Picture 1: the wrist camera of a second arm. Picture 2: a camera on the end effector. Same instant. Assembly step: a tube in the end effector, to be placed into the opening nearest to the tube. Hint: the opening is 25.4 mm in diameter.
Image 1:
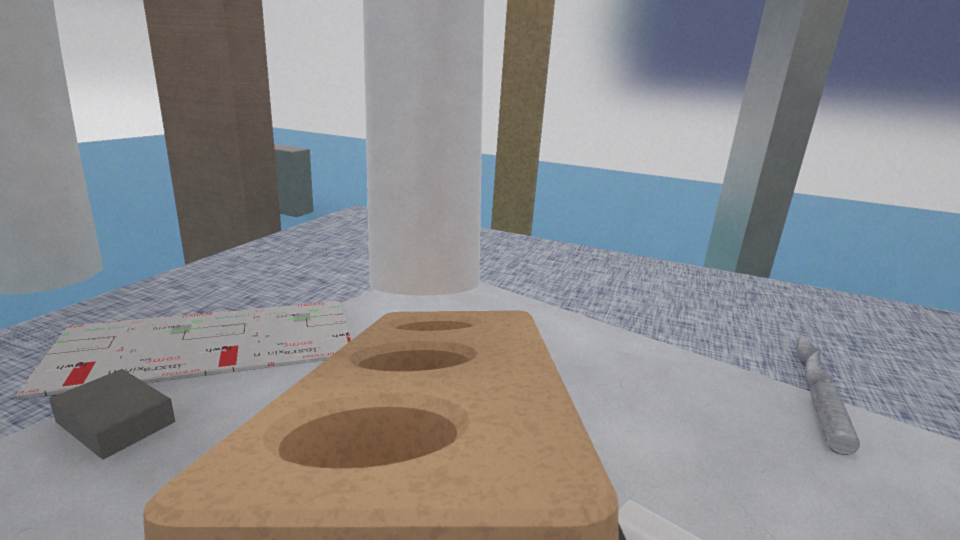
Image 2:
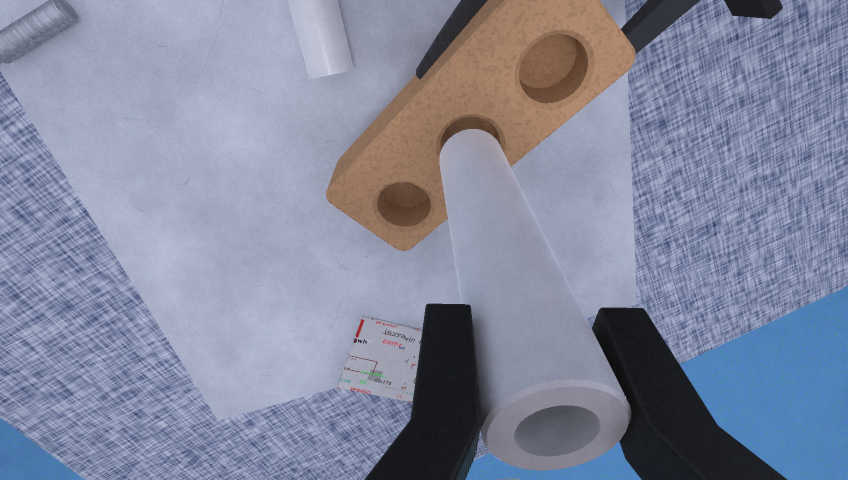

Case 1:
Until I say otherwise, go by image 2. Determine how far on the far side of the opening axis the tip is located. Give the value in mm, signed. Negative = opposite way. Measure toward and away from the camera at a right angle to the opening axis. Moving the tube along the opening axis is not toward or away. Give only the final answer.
-4
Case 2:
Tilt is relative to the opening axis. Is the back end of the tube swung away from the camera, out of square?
No
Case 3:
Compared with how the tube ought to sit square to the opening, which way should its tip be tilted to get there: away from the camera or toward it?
Toward it
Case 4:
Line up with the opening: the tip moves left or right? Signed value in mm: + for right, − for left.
0
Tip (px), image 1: [425, 282]
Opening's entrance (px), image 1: [414, 354]
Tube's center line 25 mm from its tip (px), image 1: [424, 168]
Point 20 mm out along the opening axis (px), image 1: [412, 267]
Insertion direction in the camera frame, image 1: [0.01, 1.00, 0.07]
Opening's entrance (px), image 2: [470, 147]
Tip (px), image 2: [470, 159]
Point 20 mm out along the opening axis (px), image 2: [473, 171]
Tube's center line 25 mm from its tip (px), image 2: [479, 188]
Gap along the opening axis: 17 mm
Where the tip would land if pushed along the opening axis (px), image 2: [468, 140]
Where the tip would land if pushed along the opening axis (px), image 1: [426, 356]
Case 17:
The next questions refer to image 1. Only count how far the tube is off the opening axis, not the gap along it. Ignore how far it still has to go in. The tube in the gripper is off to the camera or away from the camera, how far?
To the camera, 2 mm.
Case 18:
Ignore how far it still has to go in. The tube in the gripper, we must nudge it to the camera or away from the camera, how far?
Away from the camera, 2 mm.
